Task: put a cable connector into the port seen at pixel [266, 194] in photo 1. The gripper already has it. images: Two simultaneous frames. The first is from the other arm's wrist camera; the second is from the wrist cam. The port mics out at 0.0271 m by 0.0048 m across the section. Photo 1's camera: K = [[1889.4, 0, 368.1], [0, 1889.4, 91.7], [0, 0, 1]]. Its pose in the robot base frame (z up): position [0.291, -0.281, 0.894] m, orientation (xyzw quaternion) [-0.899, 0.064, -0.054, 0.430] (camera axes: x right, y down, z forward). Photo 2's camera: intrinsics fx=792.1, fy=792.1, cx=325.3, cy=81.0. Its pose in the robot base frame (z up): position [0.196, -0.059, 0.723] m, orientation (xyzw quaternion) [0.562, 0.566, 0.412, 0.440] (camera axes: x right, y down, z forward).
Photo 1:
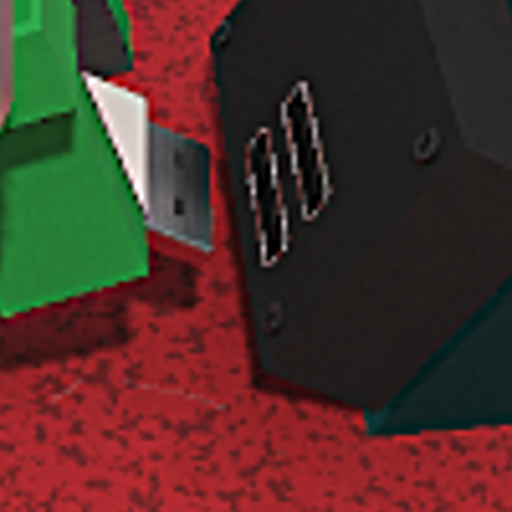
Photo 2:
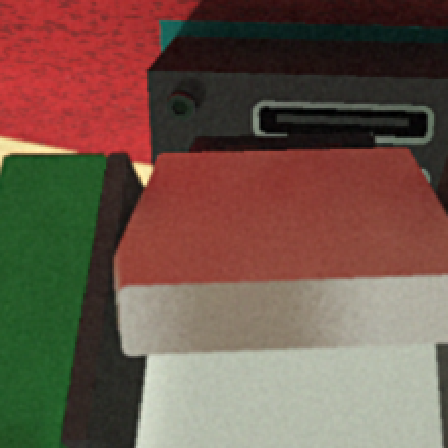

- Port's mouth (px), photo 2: (342,122)
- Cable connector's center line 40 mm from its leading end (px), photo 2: (292,274)
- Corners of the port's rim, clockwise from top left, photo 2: (258,105), (428,111), (426,138), (258,133)
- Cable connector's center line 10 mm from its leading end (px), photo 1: (146,181)
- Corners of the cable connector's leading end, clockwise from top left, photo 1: (210,144), (213,251), (200,270), (198,162)
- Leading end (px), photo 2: (283,147)
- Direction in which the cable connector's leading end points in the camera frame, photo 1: [0.86, 0.38, 0.35]
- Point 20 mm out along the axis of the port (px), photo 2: (340,176)
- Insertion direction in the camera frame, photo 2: [0.04, -0.32, 0.95]
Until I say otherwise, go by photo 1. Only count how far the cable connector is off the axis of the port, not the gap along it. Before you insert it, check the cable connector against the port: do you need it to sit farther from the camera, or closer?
Farther
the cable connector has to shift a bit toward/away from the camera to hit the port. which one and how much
away, 6.6 mm
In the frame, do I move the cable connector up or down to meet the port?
up
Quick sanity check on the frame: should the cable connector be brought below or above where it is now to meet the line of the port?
Above
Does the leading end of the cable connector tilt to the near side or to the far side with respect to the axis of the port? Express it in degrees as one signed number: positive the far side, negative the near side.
-8.2
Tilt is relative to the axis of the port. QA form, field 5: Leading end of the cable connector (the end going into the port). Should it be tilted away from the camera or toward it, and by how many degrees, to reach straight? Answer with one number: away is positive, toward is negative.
8.2°
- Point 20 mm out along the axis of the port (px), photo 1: (159,148)
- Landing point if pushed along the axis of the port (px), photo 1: (270,233)
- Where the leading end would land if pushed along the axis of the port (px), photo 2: (290,117)
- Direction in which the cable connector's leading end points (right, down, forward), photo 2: [-0.07, -0.22, 0.97]
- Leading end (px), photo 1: (205,205)
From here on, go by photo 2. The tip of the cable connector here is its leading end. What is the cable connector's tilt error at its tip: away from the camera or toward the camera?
The tip is off by 6.3° away from the camera.
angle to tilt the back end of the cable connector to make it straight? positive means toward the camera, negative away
-6.3°
